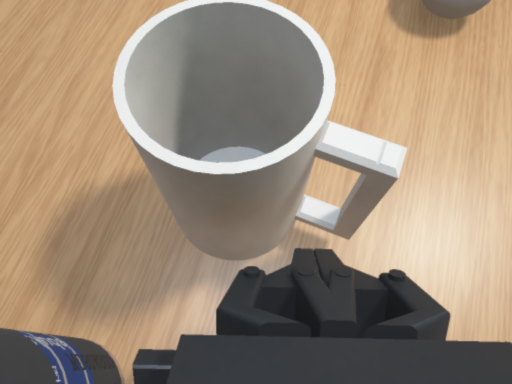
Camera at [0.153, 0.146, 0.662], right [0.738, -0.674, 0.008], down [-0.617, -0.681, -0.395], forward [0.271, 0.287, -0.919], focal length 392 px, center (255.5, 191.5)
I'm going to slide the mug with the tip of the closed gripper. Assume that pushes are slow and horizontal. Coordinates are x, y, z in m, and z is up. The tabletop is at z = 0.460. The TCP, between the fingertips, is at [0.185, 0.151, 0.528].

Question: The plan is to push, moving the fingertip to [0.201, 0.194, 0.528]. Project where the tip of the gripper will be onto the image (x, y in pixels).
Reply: [260, 169]

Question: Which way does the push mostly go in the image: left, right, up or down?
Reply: up

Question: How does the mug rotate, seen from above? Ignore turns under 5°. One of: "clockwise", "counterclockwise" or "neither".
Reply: neither

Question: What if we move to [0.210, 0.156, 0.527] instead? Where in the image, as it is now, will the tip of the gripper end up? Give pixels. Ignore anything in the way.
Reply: [351, 225]

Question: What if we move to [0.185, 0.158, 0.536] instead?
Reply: [300, 261]
